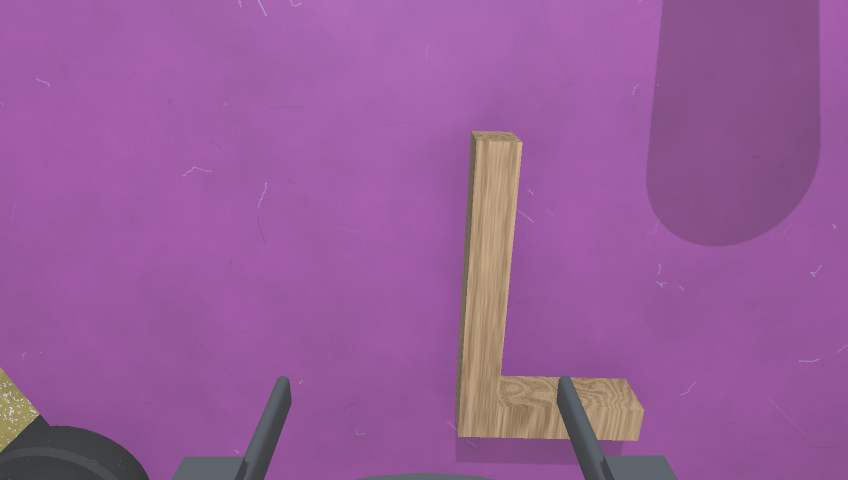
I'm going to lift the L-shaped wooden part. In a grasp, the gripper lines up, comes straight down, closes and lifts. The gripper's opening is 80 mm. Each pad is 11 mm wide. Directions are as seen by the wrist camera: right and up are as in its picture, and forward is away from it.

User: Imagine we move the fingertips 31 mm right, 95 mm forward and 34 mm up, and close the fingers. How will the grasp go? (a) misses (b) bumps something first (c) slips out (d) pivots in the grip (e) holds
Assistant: e

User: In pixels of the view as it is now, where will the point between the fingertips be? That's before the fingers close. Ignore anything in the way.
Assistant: (488, 262)

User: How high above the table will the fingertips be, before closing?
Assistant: 11 mm

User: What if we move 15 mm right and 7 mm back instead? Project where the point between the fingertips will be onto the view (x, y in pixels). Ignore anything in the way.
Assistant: (475, 396)

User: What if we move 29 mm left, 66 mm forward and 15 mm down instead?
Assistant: (356, 381)

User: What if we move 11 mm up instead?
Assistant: (424, 351)

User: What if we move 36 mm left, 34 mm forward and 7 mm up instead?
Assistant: (325, 345)

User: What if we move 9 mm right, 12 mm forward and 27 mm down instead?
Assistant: (452, 462)

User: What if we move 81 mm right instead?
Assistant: (693, 389)

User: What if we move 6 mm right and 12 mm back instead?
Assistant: (445, 401)
